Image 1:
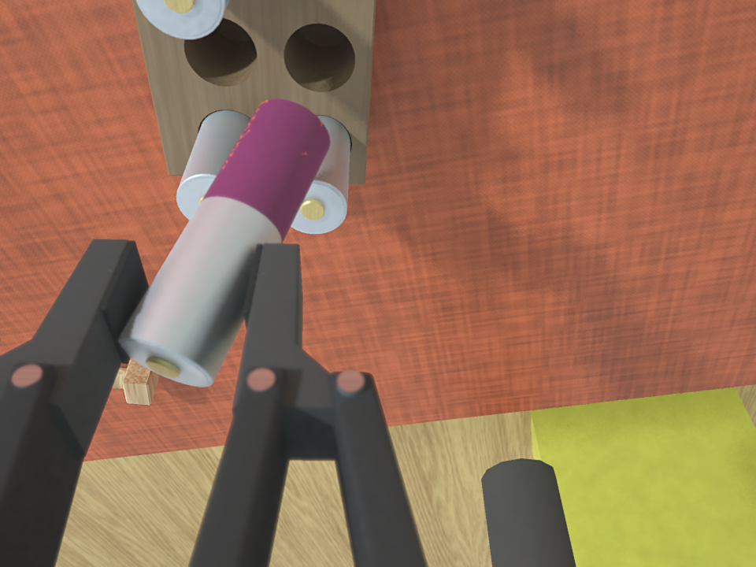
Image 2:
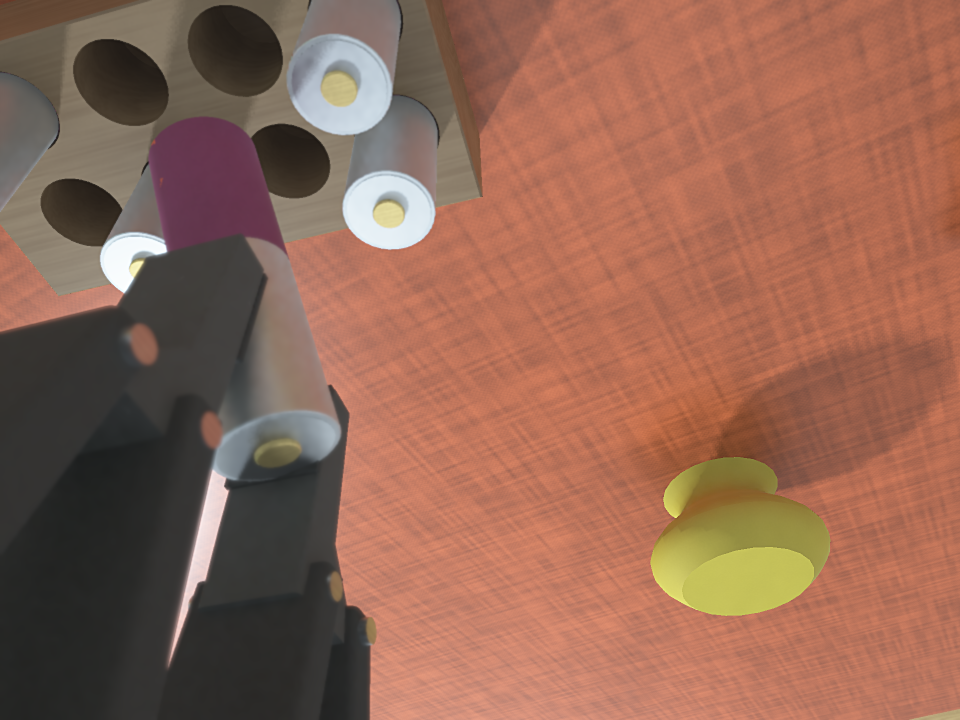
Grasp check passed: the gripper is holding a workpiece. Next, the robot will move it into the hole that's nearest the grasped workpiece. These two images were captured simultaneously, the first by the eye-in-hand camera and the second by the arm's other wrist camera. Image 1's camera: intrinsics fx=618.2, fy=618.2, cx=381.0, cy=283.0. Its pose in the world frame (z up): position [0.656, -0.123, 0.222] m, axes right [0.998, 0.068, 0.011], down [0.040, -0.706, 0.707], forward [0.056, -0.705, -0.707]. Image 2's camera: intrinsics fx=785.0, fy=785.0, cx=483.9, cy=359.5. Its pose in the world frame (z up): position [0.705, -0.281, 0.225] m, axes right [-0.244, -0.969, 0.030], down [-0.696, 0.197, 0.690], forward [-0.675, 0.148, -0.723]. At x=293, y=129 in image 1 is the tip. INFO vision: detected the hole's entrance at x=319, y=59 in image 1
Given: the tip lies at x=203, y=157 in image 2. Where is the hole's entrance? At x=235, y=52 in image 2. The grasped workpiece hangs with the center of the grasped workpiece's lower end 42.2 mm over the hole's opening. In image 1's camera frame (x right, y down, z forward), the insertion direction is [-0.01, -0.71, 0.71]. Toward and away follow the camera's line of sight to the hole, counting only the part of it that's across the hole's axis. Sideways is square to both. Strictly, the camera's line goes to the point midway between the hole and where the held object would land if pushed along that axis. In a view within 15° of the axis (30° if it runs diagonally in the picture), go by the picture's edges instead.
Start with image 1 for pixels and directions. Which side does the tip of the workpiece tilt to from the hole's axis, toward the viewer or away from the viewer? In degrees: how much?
Toward, 18 degrees
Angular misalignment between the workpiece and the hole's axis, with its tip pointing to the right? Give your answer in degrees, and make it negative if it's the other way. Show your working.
Tip at x=293, y=129
50 mm back along its center line: x=207, y=285
If it were straight, that would be at x=271, y=259
The difference has a component of 62.9 px to the left
At about 4.79 px/mm, that's 62.9 / 4.79 = 13.1 mm
Its rear end leans asin(13.1 / 50) = 15° that way, so its tip points to the right
Final answer: 15
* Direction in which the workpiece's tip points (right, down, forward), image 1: [0.31, -0.82, 0.49]
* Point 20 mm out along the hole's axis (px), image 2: x=217, y=89
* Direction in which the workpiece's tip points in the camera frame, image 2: [-0.35, -0.80, 0.50]
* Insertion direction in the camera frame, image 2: [-0.03, -0.69, 0.72]
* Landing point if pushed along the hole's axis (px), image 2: x=243, y=70
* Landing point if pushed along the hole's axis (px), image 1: x=305, y=57
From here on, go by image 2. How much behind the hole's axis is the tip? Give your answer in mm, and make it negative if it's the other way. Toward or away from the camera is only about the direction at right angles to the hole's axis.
3.1
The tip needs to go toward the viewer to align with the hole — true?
Yes
